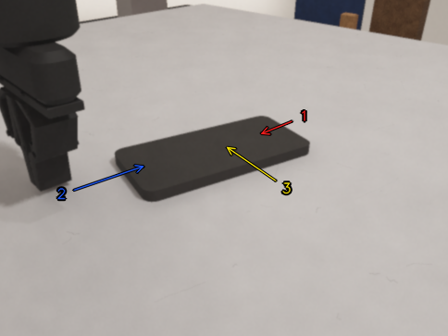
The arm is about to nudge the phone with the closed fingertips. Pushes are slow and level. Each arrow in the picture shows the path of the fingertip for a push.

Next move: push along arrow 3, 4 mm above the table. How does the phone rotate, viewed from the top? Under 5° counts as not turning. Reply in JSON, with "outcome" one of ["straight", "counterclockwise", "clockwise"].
{"outcome": "counterclockwise"}

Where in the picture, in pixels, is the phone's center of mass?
[215, 151]

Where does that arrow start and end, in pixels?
From [275, 180] to [227, 147]
